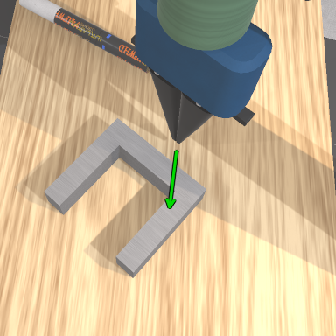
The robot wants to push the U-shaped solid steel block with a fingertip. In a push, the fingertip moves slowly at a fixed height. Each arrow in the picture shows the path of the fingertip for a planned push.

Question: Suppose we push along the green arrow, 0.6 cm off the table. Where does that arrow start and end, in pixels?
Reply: From (176, 151) to (169, 207)

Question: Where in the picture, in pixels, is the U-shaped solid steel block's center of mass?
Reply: (132, 187)

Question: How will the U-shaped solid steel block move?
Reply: It slides, and turns clockwise by about 20° (seen from above).
